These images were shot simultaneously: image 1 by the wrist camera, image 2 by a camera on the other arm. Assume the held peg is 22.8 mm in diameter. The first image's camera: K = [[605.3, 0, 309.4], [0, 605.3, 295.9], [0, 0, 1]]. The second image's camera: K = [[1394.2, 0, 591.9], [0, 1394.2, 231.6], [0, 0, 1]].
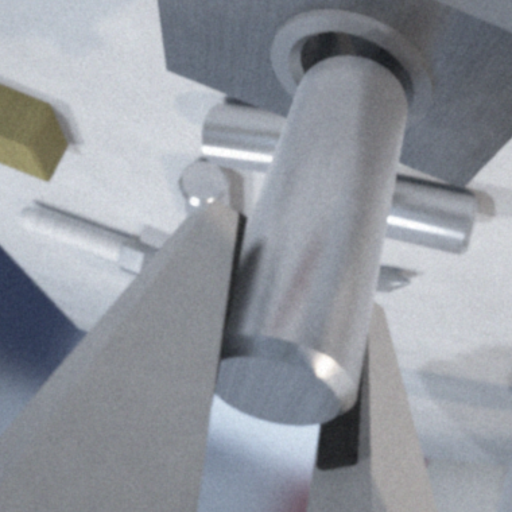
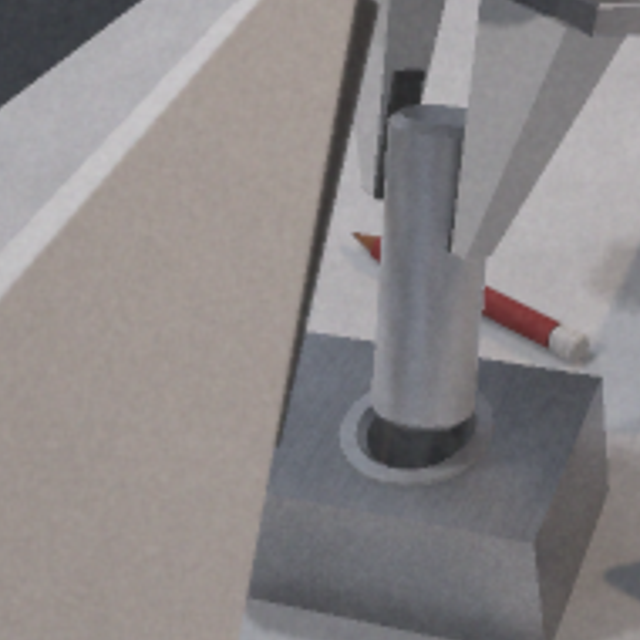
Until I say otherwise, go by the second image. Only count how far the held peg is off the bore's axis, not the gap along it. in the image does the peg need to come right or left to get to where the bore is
left
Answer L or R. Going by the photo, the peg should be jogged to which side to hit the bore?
L
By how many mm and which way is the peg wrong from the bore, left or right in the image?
1.9 mm right
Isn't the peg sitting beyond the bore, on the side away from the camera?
No
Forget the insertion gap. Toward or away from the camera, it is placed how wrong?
Too much toward the camera
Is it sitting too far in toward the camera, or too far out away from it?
Too far in toward the camera
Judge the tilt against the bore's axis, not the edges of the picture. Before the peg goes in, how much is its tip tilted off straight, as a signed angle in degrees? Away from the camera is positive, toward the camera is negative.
-17°
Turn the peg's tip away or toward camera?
away
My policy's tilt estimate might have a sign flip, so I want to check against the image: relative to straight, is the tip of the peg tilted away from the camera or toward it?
The tip is tilted toward the camera.
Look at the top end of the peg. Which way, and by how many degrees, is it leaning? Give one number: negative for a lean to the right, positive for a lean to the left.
-12°
